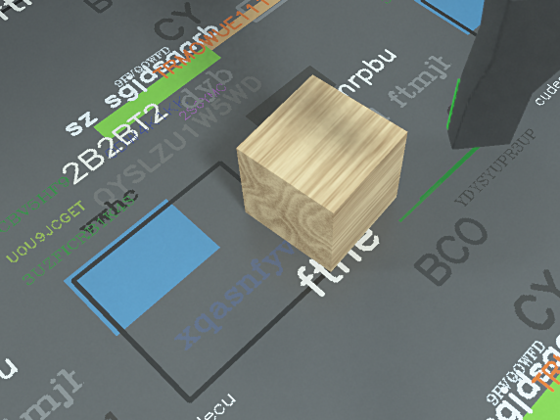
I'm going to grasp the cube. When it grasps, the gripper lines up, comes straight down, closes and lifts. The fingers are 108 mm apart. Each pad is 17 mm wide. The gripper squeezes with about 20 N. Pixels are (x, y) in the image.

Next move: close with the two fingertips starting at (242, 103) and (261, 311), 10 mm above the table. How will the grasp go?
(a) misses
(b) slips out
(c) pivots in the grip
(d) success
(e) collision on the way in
b
